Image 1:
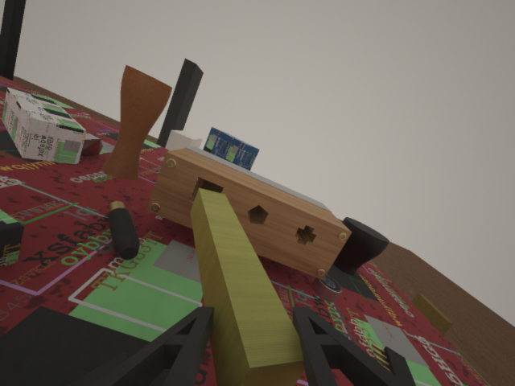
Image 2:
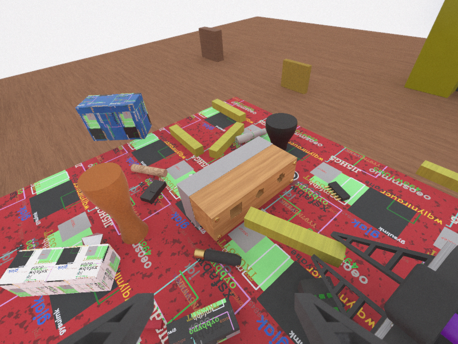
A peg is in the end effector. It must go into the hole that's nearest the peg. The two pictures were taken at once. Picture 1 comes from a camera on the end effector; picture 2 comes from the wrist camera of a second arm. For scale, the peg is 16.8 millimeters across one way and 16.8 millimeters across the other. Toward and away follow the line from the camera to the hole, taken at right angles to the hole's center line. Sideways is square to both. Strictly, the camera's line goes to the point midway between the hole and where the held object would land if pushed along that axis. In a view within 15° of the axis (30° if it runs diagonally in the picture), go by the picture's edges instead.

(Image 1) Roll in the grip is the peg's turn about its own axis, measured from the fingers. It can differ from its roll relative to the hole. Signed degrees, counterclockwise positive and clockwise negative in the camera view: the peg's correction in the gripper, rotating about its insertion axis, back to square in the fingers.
24°

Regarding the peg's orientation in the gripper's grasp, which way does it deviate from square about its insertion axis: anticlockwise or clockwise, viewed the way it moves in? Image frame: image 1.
Clockwise

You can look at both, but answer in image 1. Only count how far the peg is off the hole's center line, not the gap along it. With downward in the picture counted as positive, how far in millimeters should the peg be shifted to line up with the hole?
-2.1 mm

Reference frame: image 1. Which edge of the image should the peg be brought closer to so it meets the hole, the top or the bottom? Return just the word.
top

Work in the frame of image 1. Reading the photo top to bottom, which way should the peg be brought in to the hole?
Toward the top

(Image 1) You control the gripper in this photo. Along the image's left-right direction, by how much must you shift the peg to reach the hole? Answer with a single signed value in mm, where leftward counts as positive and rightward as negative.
+3.4 mm

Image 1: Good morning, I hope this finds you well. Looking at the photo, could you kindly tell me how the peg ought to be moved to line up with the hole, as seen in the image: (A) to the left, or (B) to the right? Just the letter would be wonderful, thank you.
A

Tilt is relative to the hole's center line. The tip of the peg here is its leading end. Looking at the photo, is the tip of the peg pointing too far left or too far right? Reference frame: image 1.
It's pointing too far left.

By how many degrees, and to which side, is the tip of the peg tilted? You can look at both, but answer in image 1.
18° to the left

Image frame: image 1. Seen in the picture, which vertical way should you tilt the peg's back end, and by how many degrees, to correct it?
Up, 9°
